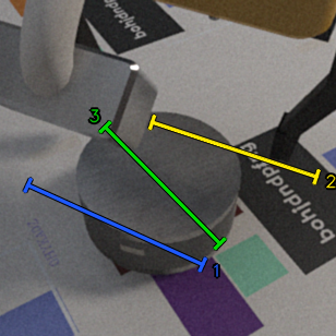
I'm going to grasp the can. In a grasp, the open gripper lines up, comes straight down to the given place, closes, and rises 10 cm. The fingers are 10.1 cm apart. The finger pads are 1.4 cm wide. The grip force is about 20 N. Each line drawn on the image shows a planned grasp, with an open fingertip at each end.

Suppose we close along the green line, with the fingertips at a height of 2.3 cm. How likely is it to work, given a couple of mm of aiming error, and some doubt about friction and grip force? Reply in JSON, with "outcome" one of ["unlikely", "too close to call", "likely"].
{"outcome": "likely"}
